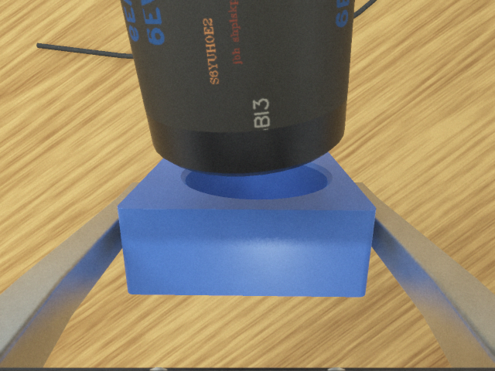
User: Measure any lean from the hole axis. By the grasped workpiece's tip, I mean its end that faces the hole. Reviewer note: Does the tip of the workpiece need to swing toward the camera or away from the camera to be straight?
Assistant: The tip needs to swing 13° toward the camera.
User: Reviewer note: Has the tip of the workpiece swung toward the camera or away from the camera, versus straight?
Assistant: The tip has swung 13° away from the camera.
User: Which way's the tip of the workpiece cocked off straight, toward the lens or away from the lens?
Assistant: Away
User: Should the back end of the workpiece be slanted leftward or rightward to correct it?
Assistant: It should be slanted rightward.
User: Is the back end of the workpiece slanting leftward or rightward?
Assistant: It slants leftward.
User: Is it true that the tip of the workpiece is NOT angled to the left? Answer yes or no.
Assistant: yes
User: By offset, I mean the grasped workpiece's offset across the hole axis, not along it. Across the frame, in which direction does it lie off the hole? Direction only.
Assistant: left
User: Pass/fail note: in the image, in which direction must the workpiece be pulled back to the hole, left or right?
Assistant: Right
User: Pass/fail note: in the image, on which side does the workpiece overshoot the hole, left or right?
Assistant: Left
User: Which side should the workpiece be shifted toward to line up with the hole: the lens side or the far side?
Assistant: the far side
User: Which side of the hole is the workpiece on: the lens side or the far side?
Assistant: the lens side
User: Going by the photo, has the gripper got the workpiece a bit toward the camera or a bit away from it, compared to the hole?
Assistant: A bit toward the camera, 48.1 mm.
